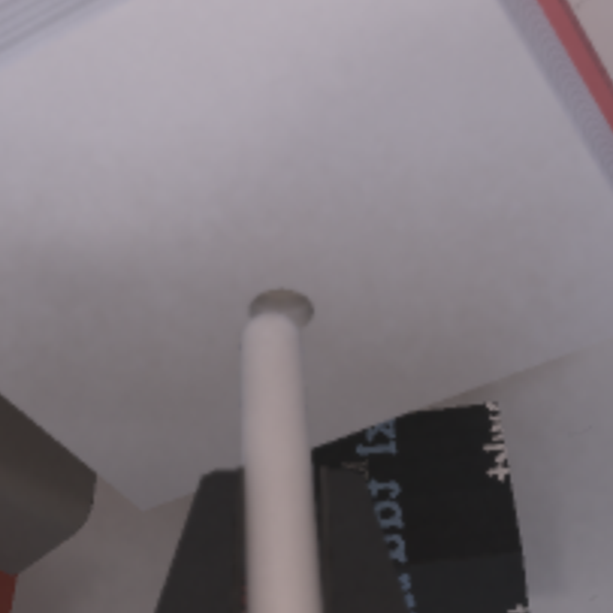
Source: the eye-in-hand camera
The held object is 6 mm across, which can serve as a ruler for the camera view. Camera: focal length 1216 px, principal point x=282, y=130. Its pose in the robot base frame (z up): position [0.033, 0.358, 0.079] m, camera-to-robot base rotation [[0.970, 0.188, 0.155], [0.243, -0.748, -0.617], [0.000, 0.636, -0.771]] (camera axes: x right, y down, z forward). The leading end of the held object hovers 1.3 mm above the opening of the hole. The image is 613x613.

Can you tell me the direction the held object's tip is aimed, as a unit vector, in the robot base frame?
[-0.05, -0.01, -1.00]

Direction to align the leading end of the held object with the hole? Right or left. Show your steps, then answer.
Tip at x=269, y=320, hole at x=281, y=311
Gap along the axis ≈ 1.3 mm
Pushed straight in, it lands at x=269, y=309
Its miss has a component of 11.6 px left
Scale that way ≈ 10.16 px/mm
Offset = 11.6 / 10.16 = 1.1 mm
Final answer: Right

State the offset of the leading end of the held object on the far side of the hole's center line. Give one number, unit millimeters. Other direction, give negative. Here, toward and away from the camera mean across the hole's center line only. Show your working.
Tip at x=269, y=320, hole at x=281, y=311
Gap along the axis ≈ 1.3 mm
Pushed straight in, it lands at x=269, y=309
Its miss has a component of 1.4 px to the near side
Scale that way ≈ 6.88 px/mm
Offset = 1.4 / 6.88 = 0.2 mm
Final answer: -0.2

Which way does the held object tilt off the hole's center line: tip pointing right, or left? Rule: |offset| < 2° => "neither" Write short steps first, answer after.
Tip at x=269, y=320
20 mm back along its center line: x=278, y=498
If it were straight, that would be at x=267, y=498
The difference has a component of 11.3 px right
At about 11.79 px/mm, that's 11.3 / 11.79 = 1.0 mm
Its rear end leans asin(1.0 / 20) = 3° that way, so its tip points left
Final answer: Left

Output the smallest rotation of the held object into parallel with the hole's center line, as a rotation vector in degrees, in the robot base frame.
[1, -3, 0]
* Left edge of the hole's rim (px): x=248, y=311
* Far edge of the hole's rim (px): x=281, y=332
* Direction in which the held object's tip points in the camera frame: [-0.05, -0.63, 0.77]
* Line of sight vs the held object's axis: 48°
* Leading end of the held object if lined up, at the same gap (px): x=281, y=321
